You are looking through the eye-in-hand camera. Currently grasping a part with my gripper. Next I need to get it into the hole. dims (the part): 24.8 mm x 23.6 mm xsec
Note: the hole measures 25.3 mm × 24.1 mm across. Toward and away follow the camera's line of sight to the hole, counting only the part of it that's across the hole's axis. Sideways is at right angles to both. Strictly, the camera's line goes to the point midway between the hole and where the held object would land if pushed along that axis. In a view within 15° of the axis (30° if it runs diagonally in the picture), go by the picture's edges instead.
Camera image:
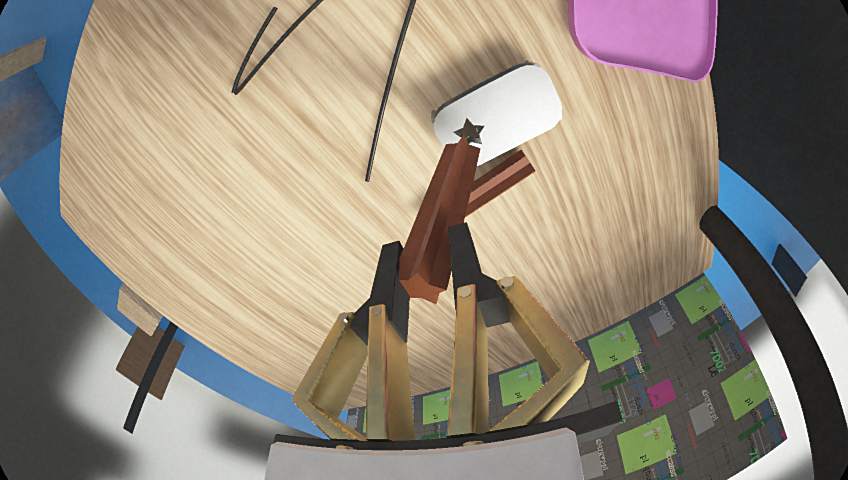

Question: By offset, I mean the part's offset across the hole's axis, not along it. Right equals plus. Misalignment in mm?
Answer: -9.0 mm

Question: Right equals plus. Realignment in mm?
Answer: 9.0 mm

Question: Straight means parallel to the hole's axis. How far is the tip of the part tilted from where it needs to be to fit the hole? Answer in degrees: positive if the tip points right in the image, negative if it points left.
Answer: +17°

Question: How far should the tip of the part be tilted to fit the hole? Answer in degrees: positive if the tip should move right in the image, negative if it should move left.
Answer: -17°

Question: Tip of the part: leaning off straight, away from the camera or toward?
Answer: Toward

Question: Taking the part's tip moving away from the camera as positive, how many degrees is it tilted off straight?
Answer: -4°

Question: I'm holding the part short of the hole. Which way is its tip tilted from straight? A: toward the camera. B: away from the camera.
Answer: A

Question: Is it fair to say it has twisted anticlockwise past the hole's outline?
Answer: No
